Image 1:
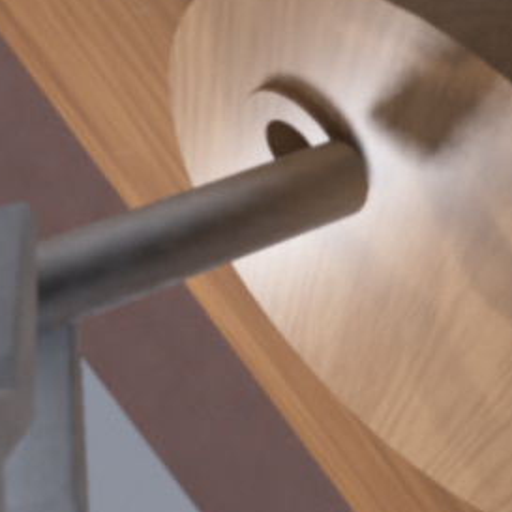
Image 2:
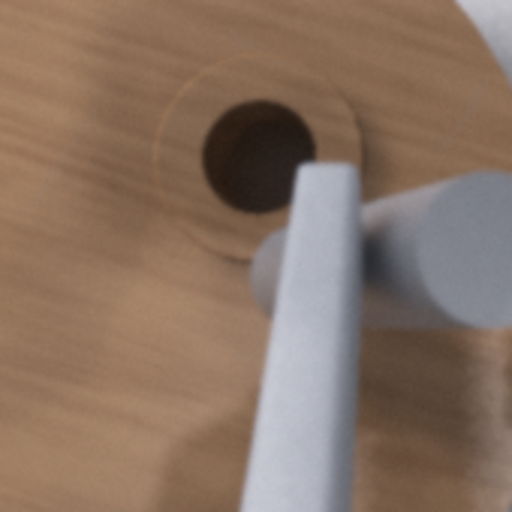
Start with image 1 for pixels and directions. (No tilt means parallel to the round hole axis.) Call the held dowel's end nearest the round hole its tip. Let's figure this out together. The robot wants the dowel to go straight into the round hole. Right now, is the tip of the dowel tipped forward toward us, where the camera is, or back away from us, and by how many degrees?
Back away from us, 13 degrees.
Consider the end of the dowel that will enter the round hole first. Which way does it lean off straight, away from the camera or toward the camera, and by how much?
Away from the camera, 13°
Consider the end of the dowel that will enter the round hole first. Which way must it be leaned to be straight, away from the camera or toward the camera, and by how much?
Toward the camera, 13°
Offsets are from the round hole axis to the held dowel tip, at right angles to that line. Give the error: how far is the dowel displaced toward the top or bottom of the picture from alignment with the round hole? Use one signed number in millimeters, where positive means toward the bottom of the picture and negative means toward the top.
+6.6 mm
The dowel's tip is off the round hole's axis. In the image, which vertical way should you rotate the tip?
Up
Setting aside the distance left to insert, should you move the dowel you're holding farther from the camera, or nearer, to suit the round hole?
Farther
